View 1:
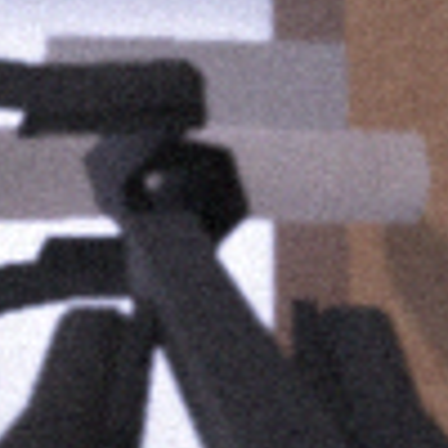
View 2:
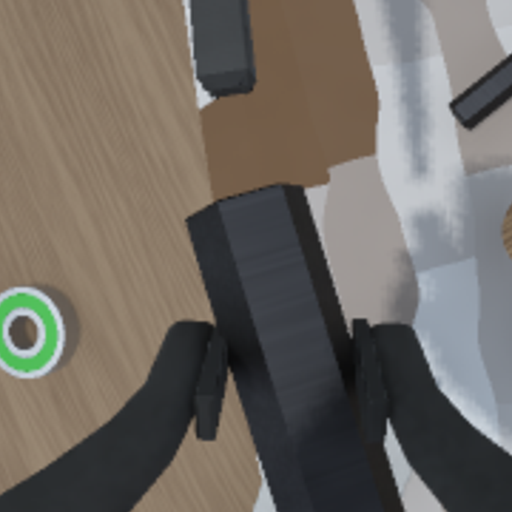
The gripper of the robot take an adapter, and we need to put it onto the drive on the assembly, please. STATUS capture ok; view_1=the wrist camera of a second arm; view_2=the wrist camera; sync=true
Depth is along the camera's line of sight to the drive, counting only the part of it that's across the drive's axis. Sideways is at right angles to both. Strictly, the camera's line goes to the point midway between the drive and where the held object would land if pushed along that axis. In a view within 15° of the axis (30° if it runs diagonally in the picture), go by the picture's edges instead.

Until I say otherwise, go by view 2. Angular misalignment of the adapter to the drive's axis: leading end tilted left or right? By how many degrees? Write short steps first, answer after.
Leading end at [244, 201]
30 mm back along its center line: [318, 438]
If it were straight, that would be at [274, 447]
The difference has a component of 44.6 px right
At about 8.31 px/mm, that's 44.6 / 8.31 = 5.4 mm
Its rear end leans asin(5.4 / 30) = 10° that way, so its leading end points left
Answer: left, 10°

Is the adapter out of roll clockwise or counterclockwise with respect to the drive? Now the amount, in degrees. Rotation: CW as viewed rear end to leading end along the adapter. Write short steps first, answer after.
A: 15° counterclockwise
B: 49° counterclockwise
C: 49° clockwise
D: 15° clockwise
Across its leading end, its midline runs from [188, 217] to [299, 185]
Matched to the drive, that would run from [189, 218] to [299, 183]
So it's rolled about 15° clockwise
Answer: D

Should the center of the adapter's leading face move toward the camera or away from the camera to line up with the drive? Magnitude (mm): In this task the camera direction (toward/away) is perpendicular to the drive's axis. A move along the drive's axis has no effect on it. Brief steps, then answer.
View 2: leading end at [244, 201], drive at [228, 92]
View 1: leading end at [185, 200], drive at [158, 241]
Let g be the gap along the axis, d the offset away from view 2's camera, and s the offset to the right in view 2
s ≈ 0.5 mm
In view 2 it looks 13.3 mm out along the axis: 0.96 g + 0.28 d = 13.3
In view 1 it looks 4.5 mm across the axis (right is positive): 0.96 d - 0.28 s = 4.5
Solving: g = 12.4 mm, d = 4.8 mm
Answer: toward, 4.8 mm

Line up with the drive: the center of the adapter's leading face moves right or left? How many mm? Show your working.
Leading end at [244, 201], drive at [228, 92]
Gap along the axis ≈ 12.4 mm
Pushed straight on, it lands at [233, 102]
Its miss has a component of 4.2 px right
Scale that way ≈ 8.29 px/mm
Offset = 4.2 / 8.29 = 0.5 mm
Answer: left, 0.5 mm
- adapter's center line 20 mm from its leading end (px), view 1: [159, 184]
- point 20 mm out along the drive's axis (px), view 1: [129, 186]
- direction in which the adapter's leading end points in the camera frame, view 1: [0.19, 0.08, -0.98]
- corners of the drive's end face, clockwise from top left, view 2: [202, 89], [246, 82], [253, 94], [211, 100]
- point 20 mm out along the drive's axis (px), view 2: [246, 261]
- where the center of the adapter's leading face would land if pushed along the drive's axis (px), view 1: [209, 235]
